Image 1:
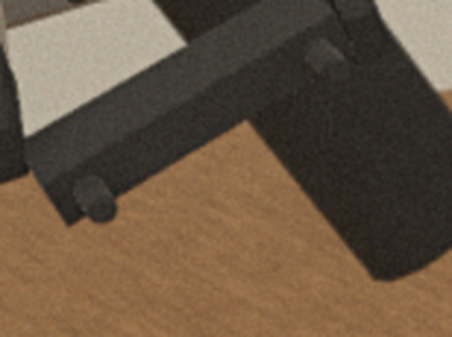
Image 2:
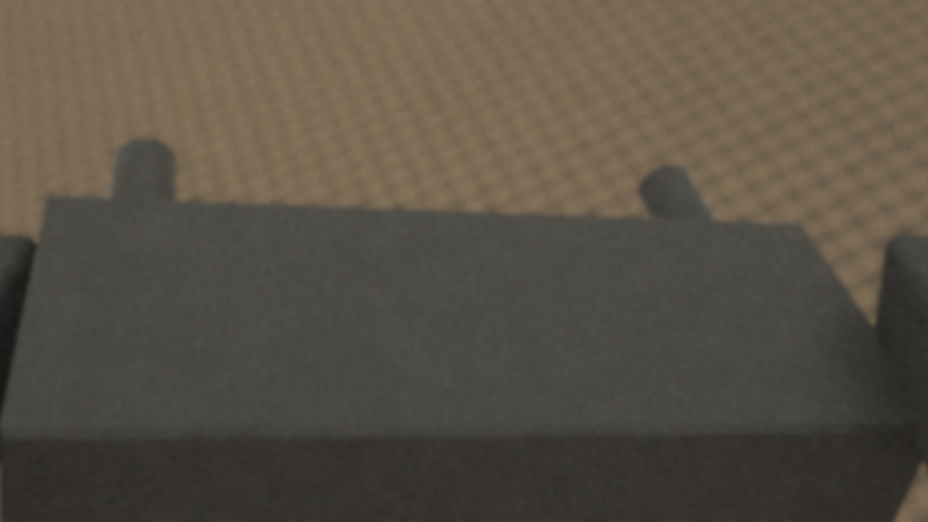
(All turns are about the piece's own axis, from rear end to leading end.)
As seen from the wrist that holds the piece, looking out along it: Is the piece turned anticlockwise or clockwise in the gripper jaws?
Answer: clockwise
